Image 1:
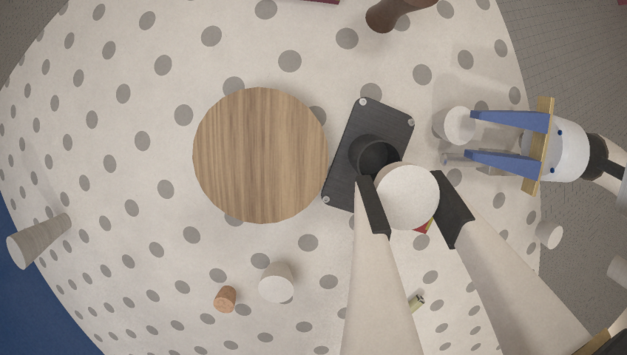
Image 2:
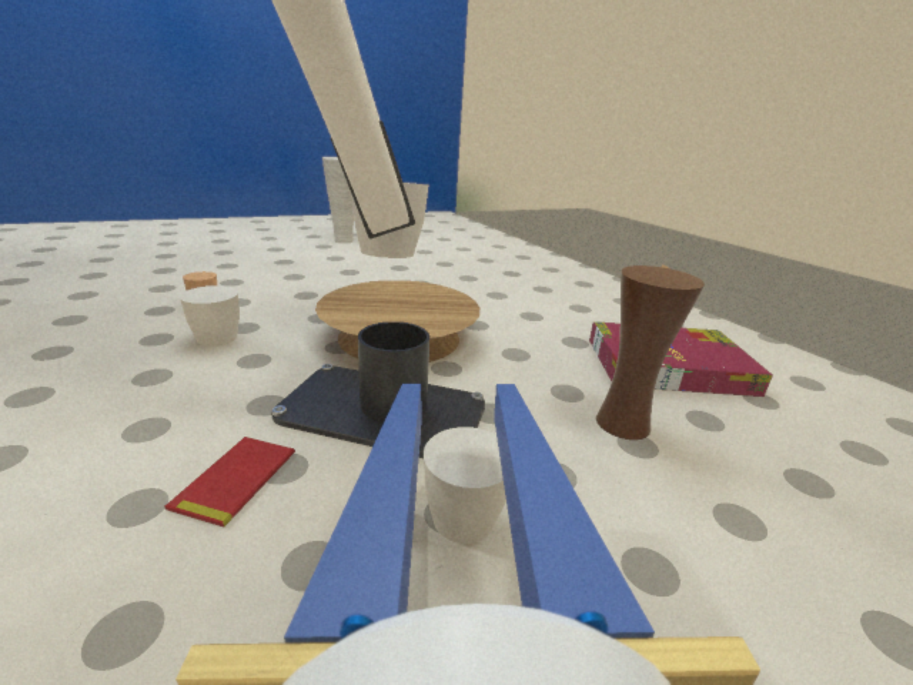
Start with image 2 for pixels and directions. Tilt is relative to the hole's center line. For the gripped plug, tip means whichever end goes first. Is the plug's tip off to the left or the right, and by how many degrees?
The left, 3°
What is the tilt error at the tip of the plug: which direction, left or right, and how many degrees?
Left, 3°
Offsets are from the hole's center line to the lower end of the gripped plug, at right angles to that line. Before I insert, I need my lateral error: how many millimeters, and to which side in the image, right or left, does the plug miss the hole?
3 mm, left
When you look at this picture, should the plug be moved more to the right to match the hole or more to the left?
right
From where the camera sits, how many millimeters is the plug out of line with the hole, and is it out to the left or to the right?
3 mm, to the left
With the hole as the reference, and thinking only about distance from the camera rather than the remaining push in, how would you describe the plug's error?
Further from the camera than the target
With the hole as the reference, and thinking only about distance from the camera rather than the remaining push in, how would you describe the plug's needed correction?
Closer to the camera
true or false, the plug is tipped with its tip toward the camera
true
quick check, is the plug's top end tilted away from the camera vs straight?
yes
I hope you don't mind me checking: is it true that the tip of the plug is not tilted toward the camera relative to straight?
No
